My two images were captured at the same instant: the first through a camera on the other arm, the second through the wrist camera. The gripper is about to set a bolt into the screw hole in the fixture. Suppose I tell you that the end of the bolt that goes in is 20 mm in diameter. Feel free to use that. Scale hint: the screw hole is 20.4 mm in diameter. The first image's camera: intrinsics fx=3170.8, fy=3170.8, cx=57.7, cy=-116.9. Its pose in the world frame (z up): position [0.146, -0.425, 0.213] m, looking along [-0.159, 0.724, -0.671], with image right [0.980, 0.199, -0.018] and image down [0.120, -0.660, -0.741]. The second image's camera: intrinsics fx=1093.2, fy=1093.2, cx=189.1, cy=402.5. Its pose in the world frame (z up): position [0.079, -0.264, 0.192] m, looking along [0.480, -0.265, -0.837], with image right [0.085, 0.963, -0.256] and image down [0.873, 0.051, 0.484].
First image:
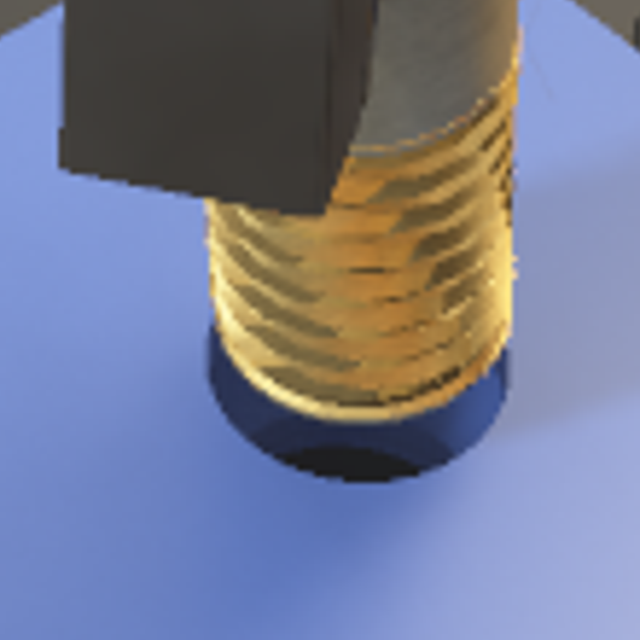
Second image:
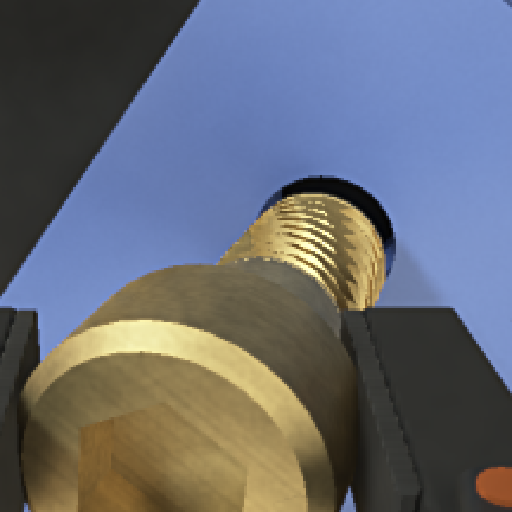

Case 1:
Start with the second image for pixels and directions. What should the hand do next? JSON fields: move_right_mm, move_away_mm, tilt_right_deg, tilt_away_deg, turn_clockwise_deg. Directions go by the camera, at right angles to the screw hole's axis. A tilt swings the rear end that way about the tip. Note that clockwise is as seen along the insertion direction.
{"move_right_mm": 0.1, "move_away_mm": -0.1, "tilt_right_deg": 4, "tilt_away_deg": 1, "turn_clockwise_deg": 0}
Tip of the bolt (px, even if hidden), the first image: (360, 308)
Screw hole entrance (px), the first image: (357, 359)
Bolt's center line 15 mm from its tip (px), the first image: (357, 162)
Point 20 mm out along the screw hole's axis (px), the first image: (371, 155)
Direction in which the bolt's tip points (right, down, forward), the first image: [0.08, 0.70, 0.71]
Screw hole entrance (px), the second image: (323, 245)
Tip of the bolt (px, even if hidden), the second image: (316, 260)
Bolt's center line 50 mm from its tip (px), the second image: (204, 423)
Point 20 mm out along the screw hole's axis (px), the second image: (298, 303)
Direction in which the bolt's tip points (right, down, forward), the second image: [0.32, -0.43, 0.84]
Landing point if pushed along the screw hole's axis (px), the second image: (322, 245)
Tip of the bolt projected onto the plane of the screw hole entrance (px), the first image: (357, 361)
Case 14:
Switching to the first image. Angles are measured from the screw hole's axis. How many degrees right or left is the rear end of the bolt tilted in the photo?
3° left.
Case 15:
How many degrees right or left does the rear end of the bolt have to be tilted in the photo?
3° right.
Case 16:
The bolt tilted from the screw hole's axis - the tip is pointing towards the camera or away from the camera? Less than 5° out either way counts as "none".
none
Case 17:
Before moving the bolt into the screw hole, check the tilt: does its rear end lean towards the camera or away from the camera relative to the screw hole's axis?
Towards
